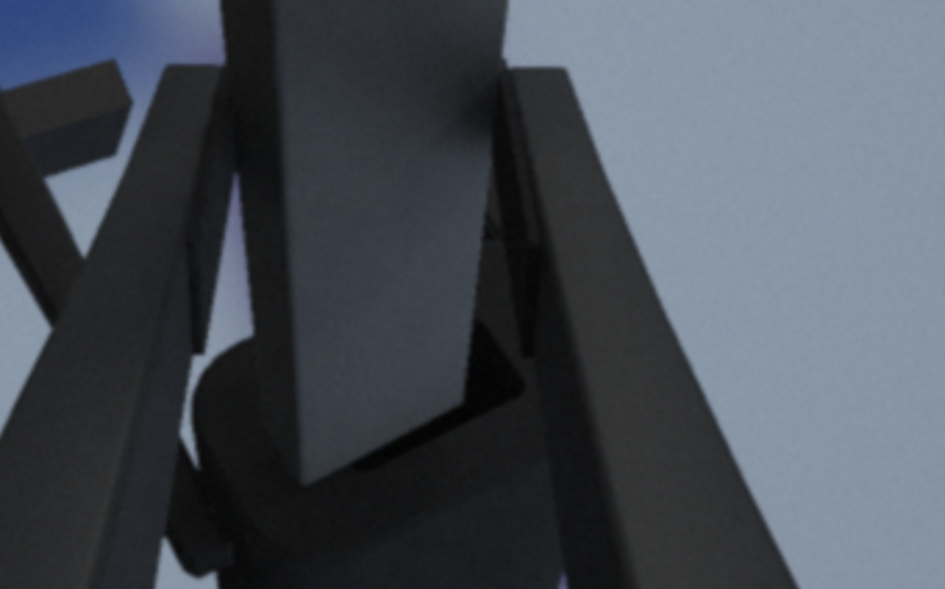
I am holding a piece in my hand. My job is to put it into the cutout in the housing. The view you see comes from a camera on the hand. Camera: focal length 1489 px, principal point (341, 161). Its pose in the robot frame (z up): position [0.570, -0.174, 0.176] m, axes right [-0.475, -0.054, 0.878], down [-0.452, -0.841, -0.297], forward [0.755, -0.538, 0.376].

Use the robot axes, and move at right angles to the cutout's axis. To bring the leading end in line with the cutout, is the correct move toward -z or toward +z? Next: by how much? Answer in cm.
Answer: +z, 0.62 cm

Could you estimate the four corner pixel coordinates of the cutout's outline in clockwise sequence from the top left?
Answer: (307, 393), (477, 312), (531, 390), (357, 477)

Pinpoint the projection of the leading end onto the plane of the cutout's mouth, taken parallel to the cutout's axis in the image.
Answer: (362, 423)

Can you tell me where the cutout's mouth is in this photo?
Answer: (419, 392)

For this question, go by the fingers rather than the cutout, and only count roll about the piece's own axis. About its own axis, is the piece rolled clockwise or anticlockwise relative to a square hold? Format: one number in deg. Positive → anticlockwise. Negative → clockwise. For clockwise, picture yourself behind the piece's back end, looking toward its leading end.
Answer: +31.1

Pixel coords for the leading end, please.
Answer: (362, 408)

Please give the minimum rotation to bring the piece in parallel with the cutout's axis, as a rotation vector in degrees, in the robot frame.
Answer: [0, 0, 0]

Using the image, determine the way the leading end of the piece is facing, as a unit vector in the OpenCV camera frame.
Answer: [0.01, 0.62, 0.79]

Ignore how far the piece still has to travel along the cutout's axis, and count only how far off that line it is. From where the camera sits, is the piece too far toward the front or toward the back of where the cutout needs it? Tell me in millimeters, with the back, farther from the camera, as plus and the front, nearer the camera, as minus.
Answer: -3.6 mm

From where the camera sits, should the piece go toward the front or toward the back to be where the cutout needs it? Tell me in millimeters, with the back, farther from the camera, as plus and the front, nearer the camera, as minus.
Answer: +3.6 mm

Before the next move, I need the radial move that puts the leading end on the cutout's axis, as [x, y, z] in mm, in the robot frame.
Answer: [0.1, 0.8, 6.2]

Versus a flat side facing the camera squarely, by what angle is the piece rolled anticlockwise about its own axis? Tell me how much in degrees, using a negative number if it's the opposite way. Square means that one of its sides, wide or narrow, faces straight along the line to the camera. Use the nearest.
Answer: +31.1

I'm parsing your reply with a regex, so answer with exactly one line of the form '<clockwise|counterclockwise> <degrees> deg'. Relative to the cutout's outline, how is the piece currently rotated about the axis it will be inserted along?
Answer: counterclockwise 1.6 deg

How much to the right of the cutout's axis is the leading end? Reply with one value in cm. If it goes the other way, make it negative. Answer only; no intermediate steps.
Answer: -0.51

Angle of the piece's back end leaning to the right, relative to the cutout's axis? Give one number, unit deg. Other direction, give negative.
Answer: -0.6

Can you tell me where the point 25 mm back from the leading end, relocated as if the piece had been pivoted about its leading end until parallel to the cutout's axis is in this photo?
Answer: (367, 251)

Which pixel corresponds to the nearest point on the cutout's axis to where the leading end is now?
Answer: (420, 377)

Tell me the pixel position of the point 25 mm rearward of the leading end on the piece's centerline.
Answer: (364, 251)

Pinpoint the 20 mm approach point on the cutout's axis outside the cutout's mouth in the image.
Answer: (430, 272)
